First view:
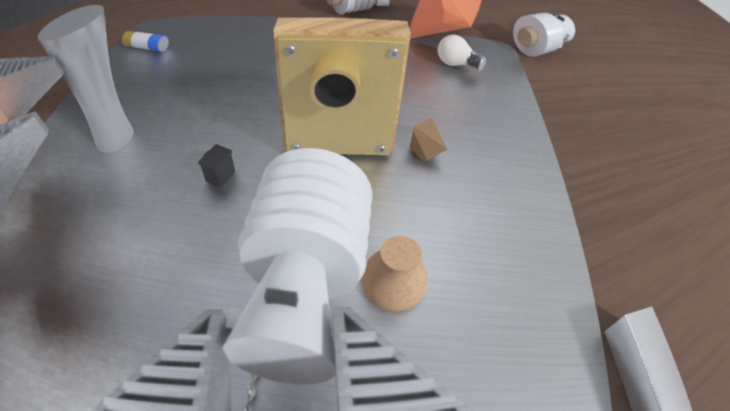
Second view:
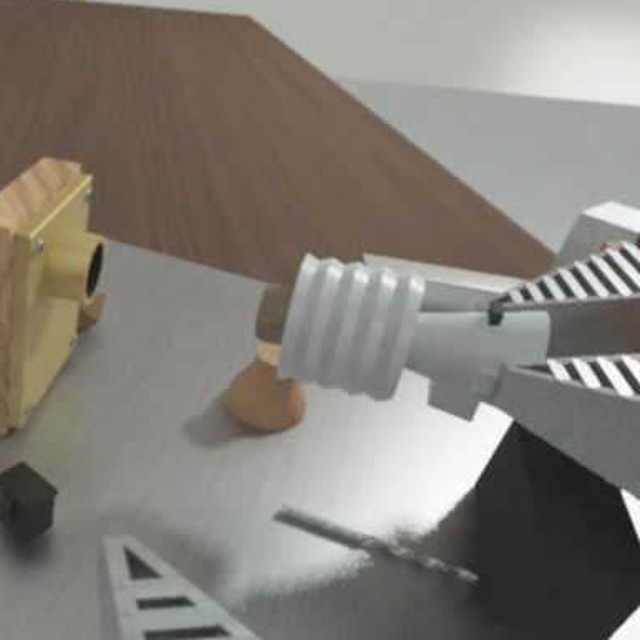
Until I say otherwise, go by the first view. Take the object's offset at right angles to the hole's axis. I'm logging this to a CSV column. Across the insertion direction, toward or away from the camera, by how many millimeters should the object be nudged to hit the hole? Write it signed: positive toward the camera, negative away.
-1.3
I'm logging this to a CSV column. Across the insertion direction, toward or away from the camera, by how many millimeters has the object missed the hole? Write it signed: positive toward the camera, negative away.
1.3
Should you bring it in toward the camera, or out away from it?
Out away from it
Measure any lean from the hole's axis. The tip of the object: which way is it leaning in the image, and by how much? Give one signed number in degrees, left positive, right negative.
-6.9°
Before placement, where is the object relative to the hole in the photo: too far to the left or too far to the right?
It's too far to the left.
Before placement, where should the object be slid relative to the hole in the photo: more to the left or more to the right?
It should be slid more to the right.
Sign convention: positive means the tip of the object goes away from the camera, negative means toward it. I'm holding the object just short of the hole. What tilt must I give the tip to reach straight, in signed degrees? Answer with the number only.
-5.2
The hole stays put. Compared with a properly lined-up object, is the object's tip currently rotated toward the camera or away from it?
The tip is rotated 5.2° away from the camera.
